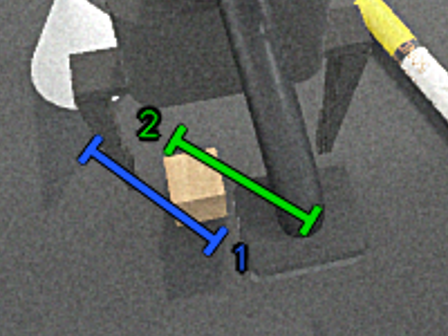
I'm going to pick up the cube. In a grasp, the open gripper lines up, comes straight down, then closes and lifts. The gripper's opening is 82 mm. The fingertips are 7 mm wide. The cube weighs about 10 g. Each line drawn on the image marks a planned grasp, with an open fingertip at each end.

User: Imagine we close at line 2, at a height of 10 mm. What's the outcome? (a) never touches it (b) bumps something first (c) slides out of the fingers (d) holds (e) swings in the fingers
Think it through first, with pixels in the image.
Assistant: Open fingertips: (175, 140) and (310, 220)
Way in: clear.
The fingers overlap it by 15 mm from their tips.
They meet a corner or a slope.
That's too steep for friction to hold.
Answer: c
